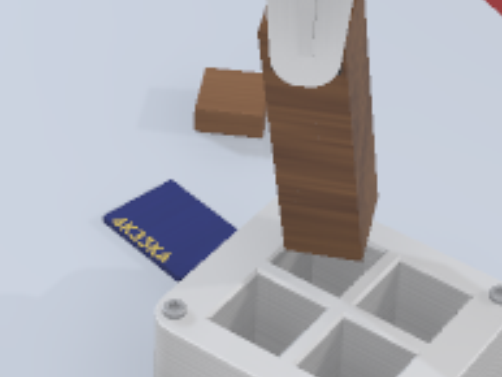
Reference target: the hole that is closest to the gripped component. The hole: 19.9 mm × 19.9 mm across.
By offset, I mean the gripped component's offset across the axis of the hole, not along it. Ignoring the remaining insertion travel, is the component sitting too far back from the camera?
Yes.
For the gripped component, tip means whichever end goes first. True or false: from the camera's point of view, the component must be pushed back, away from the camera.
False
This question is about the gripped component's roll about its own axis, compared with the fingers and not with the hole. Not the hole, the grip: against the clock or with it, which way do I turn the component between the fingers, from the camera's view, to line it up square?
against
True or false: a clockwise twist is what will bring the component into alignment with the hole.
True
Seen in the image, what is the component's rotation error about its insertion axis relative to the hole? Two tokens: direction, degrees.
anticlockwise 21.3
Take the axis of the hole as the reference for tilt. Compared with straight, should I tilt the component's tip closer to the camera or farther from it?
Closer to the camera.
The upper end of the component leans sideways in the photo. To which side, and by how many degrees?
Left, 5.7°
